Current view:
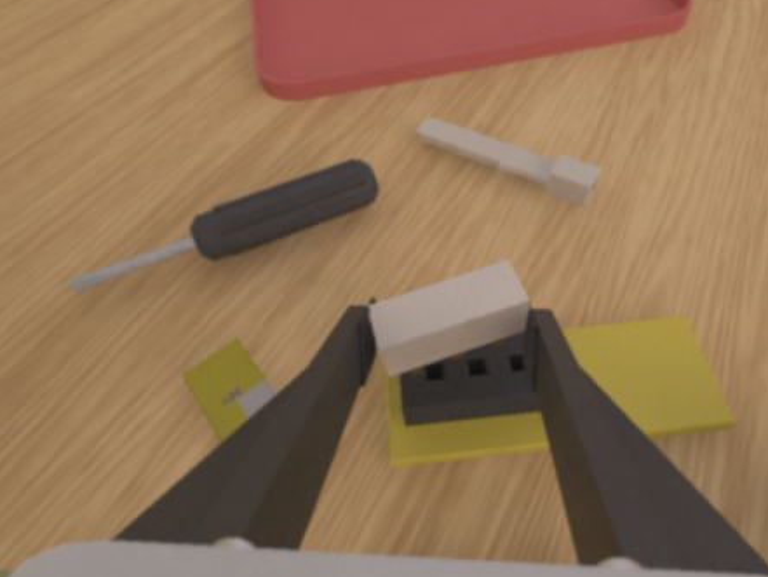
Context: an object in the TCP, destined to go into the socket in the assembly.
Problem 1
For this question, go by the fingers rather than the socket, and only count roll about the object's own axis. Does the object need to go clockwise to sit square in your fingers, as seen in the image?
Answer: Yes
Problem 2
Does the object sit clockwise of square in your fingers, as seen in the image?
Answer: No
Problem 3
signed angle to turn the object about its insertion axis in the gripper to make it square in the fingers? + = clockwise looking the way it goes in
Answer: +20°
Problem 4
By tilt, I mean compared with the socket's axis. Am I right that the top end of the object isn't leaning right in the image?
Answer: Yes
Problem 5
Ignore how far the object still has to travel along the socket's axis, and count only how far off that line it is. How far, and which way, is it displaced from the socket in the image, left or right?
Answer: 5.6 mm left
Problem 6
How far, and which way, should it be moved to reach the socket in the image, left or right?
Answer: 5.6 mm right
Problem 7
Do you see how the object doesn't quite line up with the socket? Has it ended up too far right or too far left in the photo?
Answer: It's ended up too far left.
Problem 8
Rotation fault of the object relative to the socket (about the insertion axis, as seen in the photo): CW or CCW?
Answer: CCW
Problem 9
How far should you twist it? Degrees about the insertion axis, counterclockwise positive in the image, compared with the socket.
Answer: -11
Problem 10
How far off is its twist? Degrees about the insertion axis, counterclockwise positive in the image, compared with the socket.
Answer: +11
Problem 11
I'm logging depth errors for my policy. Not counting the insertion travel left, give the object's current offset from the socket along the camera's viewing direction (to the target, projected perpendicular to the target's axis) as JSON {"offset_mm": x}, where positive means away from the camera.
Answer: {"offset_mm": 1.0}
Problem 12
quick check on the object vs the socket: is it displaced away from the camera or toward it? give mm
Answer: away from the camera, 1.0 mm
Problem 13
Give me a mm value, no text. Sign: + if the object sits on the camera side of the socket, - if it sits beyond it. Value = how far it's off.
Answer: -1.0
